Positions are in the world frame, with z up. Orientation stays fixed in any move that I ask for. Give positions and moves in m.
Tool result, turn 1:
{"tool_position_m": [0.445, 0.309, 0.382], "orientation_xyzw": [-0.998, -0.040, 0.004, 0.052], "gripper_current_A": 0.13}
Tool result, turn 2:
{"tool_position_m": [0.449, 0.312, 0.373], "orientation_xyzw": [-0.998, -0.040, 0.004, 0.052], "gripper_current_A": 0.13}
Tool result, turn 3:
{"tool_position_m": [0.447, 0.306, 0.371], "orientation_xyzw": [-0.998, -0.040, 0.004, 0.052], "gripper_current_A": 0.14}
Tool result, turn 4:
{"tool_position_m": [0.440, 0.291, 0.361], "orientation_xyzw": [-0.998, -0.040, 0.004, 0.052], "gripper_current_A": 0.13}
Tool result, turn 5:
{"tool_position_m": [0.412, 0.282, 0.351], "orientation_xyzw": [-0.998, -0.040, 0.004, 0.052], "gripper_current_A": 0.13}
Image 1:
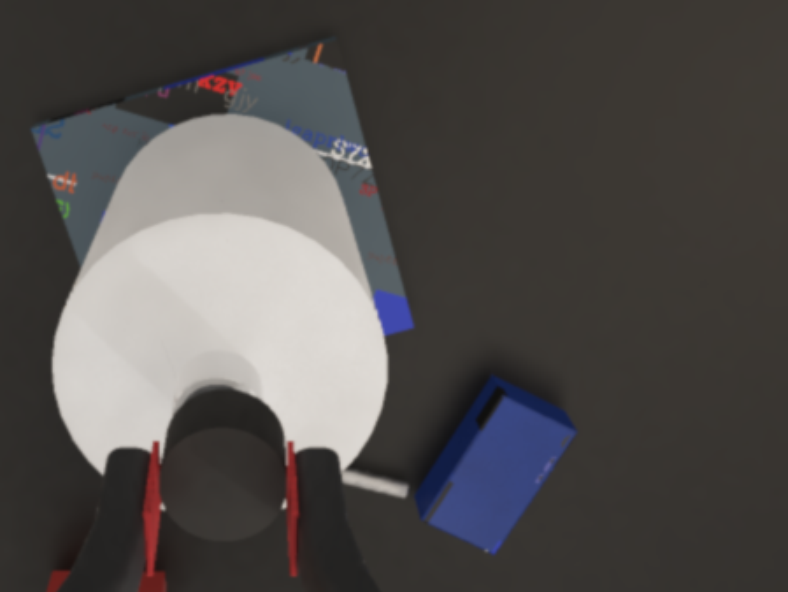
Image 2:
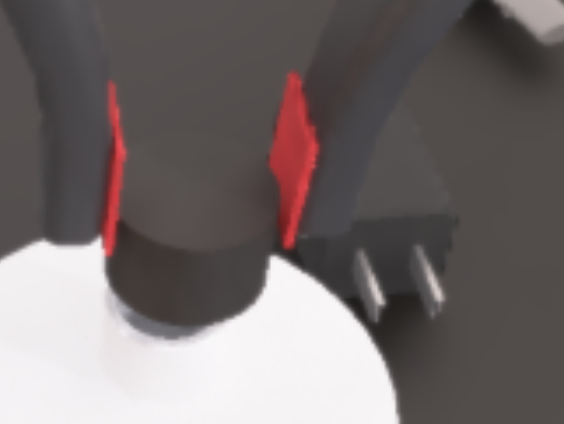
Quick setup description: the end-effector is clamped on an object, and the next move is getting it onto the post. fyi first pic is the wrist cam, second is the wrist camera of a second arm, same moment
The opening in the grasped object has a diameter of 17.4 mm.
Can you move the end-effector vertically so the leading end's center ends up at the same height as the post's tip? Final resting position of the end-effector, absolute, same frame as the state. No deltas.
[0.412, 0.282, 0.344]
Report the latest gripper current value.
0.13 A
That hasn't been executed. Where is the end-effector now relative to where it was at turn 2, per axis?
[-0.037, -0.030, -0.022]
